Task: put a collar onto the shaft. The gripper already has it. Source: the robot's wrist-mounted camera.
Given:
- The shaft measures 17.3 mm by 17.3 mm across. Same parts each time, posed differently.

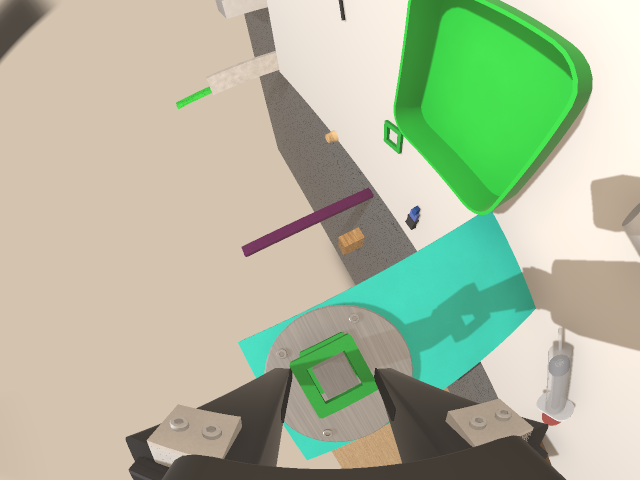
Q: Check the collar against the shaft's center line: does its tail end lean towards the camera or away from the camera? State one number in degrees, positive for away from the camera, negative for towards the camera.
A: -2

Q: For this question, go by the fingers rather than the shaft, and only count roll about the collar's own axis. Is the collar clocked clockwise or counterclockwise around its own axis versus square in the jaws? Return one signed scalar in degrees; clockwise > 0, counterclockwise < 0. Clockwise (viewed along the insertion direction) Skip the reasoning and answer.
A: -28

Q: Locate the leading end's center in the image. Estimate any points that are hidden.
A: (334, 375)

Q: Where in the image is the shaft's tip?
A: (336, 377)

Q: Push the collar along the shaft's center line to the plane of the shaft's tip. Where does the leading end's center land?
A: (332, 369)

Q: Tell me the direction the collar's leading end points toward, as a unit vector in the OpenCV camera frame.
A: [-0.06, 0.27, 0.96]

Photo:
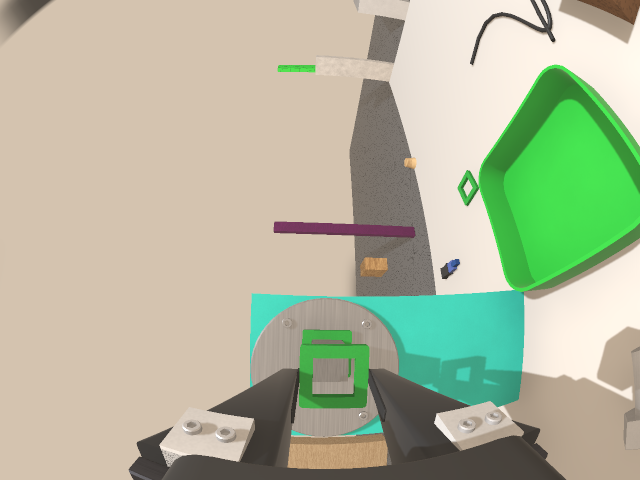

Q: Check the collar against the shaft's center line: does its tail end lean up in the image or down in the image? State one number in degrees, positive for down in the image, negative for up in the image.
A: 2

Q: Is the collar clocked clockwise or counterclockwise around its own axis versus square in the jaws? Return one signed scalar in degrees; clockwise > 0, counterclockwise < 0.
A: 0

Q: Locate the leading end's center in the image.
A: (333, 375)

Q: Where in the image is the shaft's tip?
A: (330, 365)

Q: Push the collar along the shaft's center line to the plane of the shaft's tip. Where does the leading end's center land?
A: (331, 369)

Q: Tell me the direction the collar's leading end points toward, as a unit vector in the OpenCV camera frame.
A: [-0.01, 0.21, 0.98]

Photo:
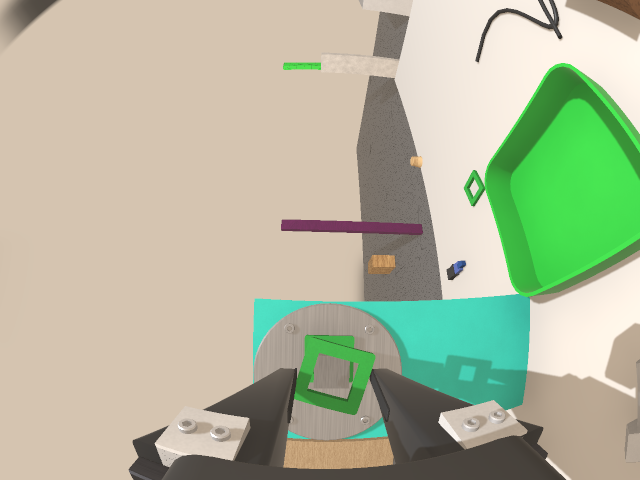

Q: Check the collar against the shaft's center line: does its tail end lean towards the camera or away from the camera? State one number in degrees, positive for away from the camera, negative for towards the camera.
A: -3

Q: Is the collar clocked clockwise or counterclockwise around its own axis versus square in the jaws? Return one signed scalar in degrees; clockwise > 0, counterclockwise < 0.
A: 15

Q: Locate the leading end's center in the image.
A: (333, 375)

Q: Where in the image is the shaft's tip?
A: (331, 372)

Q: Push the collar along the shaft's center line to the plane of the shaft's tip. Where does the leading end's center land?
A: (331, 368)

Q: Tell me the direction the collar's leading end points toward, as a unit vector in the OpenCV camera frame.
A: [0.04, 0.28, 0.96]

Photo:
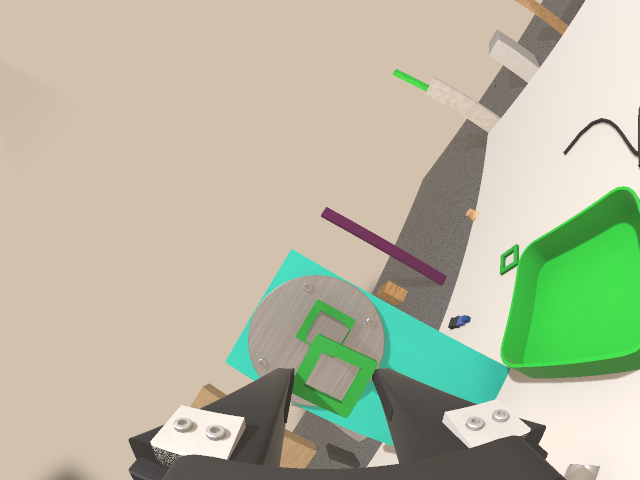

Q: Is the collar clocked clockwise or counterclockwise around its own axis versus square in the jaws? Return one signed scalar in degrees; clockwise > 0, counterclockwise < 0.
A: 25

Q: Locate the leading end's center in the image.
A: (332, 375)

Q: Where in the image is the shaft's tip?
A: (327, 335)

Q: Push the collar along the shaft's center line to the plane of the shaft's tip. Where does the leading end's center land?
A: (329, 360)

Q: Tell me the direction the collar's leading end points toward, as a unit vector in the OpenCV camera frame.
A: [0.08, 0.26, 0.96]

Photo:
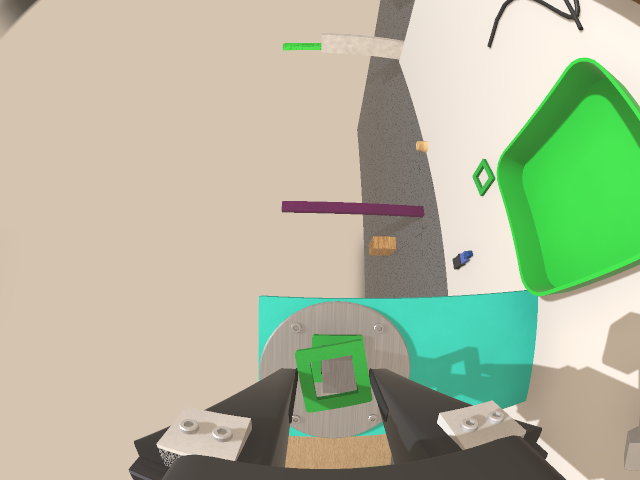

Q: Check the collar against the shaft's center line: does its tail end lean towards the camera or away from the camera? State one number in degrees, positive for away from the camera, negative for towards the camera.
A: -3

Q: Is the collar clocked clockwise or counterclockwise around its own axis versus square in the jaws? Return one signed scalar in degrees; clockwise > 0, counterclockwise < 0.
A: -11

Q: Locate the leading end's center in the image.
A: (333, 375)

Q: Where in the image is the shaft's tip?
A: (341, 377)

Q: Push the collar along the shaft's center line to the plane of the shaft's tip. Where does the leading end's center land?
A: (332, 369)

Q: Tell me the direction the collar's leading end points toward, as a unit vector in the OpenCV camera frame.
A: [-0.01, 0.21, 0.98]

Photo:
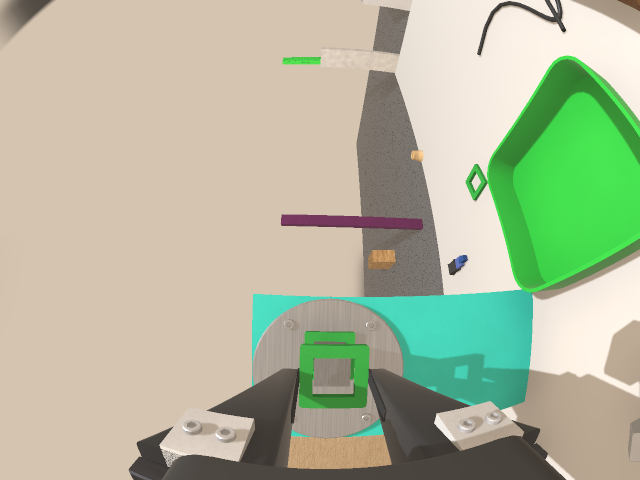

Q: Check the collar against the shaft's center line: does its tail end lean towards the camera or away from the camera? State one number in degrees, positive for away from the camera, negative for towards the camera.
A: 0

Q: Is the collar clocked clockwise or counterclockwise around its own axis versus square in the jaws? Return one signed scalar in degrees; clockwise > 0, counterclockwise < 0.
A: 0

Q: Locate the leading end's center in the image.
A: (333, 375)

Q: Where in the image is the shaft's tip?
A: (332, 370)

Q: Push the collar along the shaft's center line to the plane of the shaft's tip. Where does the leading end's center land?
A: (332, 370)

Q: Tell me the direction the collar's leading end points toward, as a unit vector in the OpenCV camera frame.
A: [-0.01, 0.21, 0.98]
